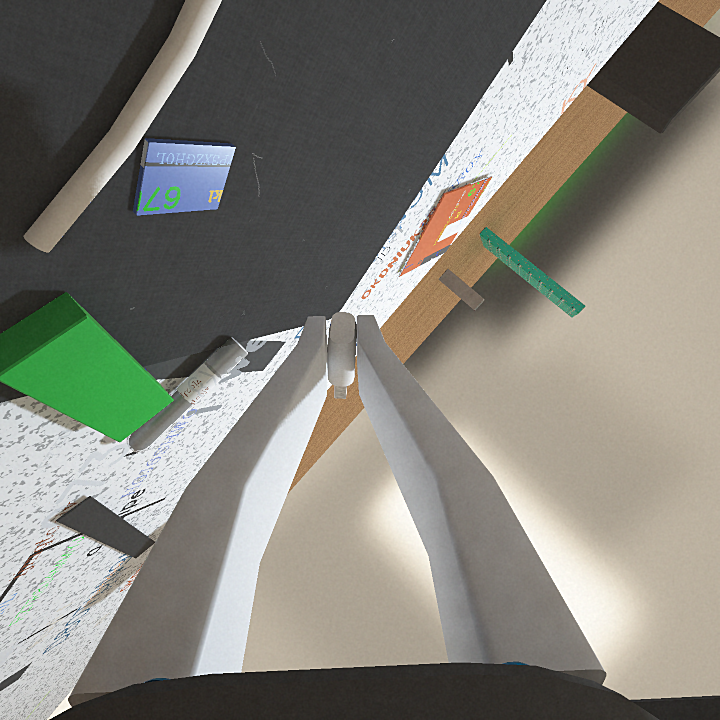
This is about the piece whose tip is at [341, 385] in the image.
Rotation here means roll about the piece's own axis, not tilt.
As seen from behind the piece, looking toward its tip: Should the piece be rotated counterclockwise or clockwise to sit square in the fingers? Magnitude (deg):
5° counterclockwise
